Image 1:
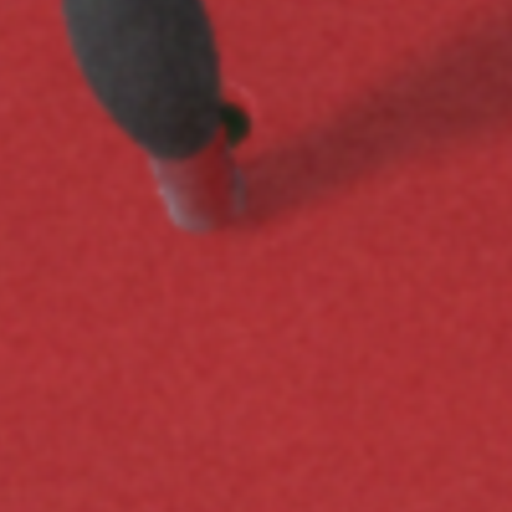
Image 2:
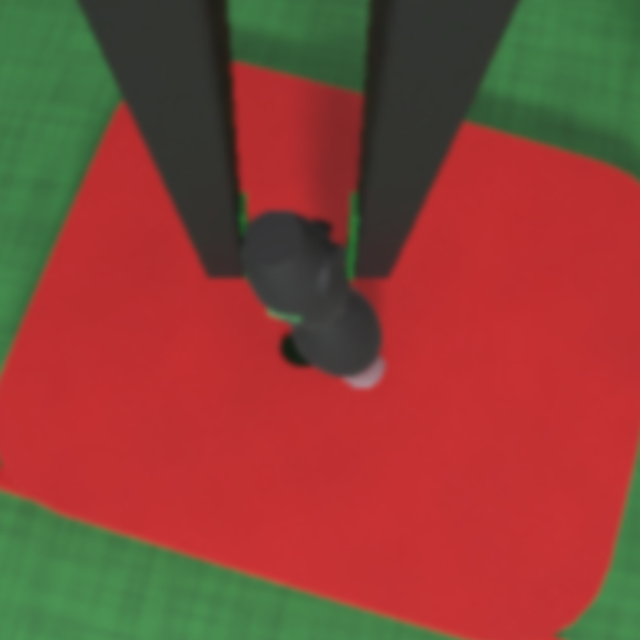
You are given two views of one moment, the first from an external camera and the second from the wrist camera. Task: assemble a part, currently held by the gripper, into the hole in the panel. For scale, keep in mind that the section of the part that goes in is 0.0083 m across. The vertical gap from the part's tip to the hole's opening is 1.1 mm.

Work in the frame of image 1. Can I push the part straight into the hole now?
No. Swing the part's upper end 12.1° right and 7.9° towards the camera, pivoting on its lower end. Shift the part 1 mm right and 12 mm away from the camera. Then slide it straight in.
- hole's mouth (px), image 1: (210, 117)
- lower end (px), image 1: (209, 204)
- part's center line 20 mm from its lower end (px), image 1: (159, 78)
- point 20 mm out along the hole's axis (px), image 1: (201, 5)
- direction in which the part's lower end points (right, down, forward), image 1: [0.27, 0.71, 0.65]
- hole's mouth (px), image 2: (304, 344)
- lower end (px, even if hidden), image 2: (362, 366)
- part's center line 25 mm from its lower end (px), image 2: (339, 333)
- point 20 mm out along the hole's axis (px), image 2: (304, 299)
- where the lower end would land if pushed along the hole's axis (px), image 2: (361, 368)
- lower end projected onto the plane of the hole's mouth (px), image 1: (210, 210)
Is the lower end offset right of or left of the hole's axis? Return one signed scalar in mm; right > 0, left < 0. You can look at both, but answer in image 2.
11
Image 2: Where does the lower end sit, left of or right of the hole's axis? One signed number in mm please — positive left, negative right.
-11
